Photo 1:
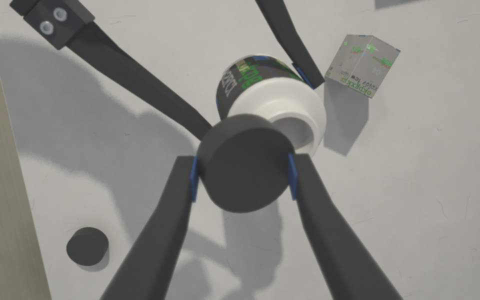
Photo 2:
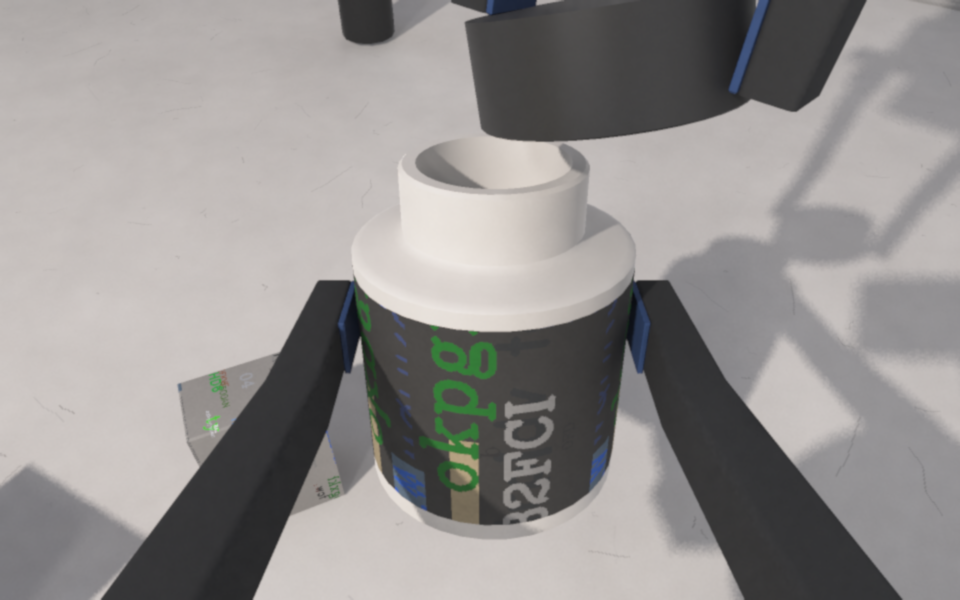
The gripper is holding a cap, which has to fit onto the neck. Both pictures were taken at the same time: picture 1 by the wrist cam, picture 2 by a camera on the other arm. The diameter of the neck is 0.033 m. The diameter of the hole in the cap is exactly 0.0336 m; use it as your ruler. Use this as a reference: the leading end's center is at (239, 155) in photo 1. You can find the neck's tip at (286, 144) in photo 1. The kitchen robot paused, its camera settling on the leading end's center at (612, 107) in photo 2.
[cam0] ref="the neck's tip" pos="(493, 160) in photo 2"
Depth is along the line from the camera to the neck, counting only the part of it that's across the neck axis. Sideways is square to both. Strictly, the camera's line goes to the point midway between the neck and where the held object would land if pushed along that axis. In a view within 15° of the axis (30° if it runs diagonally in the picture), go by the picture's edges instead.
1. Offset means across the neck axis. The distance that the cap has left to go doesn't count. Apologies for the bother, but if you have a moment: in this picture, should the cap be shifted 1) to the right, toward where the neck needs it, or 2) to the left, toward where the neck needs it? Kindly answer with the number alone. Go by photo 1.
1
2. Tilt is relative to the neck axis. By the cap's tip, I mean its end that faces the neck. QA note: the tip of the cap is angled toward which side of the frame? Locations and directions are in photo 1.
Left
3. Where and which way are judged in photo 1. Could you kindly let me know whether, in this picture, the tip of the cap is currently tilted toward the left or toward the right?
The tip is tilted toward the left.
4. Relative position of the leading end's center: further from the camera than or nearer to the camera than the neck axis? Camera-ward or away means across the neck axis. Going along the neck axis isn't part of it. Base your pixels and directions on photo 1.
nearer
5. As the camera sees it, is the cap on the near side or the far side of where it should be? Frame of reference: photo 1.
the near side
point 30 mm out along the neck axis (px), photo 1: (308, 180)
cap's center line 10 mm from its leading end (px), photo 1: (248, 167)
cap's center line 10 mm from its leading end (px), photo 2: (606, 31)
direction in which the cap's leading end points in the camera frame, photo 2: [0.15, 0.90, 0.41]
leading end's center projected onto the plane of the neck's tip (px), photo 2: (603, 200)
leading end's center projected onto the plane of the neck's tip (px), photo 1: (234, 140)
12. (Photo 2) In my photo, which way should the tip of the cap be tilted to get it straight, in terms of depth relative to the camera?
Away from the camera
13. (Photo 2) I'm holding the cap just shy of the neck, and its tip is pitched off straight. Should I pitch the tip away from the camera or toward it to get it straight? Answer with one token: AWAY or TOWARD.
AWAY
